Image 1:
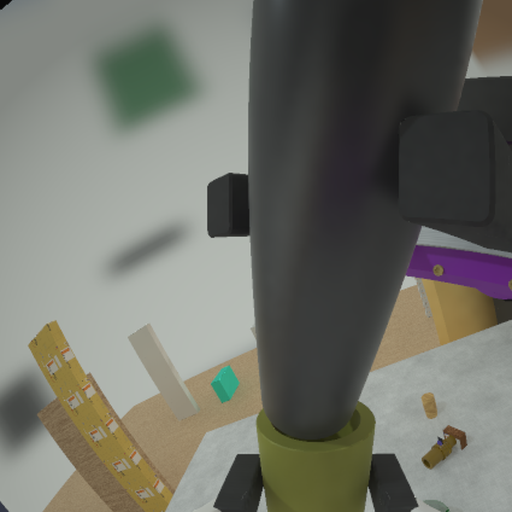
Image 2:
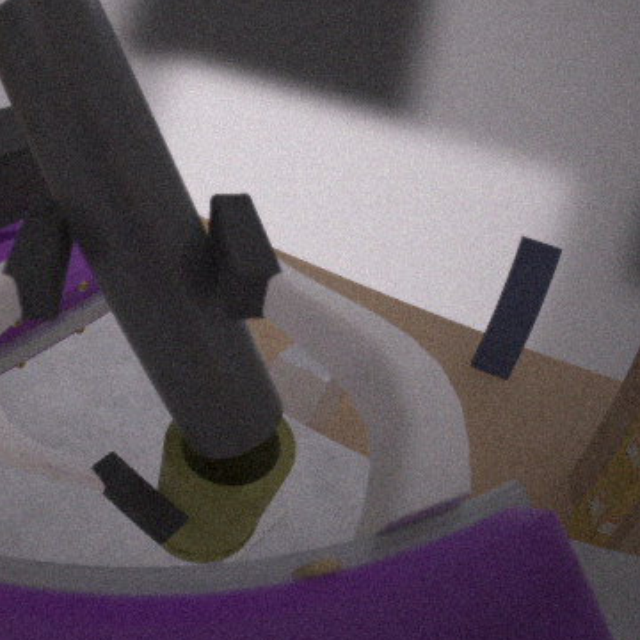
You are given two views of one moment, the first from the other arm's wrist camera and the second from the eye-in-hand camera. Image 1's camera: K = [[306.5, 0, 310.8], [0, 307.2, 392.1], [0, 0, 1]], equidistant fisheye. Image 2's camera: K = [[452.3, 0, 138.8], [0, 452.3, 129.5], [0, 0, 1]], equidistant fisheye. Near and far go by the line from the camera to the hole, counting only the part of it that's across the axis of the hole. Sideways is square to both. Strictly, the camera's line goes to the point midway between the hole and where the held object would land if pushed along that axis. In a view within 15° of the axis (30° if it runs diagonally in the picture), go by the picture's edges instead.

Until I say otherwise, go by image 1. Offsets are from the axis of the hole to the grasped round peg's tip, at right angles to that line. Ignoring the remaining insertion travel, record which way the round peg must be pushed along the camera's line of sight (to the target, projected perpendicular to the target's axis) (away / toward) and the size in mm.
Away, 1.4 mm
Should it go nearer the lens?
No
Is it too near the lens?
Yes
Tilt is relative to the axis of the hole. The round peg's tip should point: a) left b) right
b
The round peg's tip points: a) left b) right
a
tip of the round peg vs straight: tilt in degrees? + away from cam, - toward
+32°
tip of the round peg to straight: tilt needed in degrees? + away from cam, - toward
-32°
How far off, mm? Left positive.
2.4 mm
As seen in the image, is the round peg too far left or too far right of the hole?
Too far left
